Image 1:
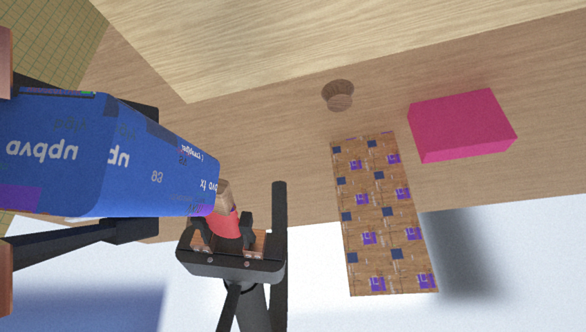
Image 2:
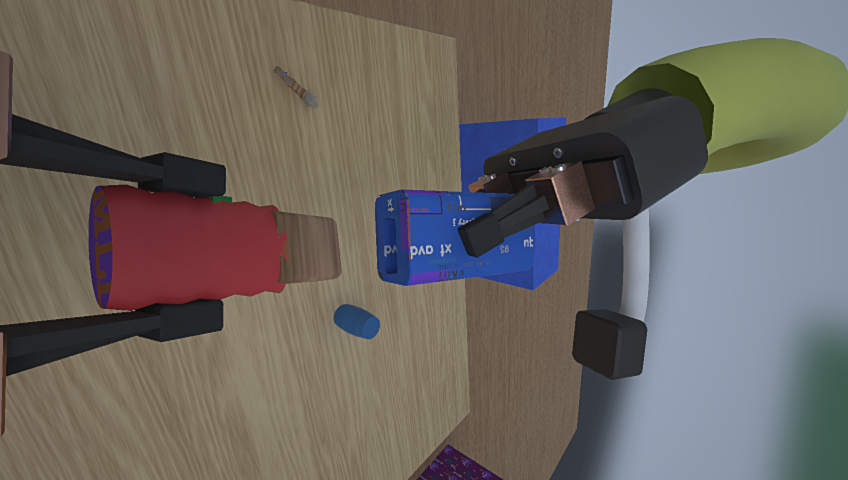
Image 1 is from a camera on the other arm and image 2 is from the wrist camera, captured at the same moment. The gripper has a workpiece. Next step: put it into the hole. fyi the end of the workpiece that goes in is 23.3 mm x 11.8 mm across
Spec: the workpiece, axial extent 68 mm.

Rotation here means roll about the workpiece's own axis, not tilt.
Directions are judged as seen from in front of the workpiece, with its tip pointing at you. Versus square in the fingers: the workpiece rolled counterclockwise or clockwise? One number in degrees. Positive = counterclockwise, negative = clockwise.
-9
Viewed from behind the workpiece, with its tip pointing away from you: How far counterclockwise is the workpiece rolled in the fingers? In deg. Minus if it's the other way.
9
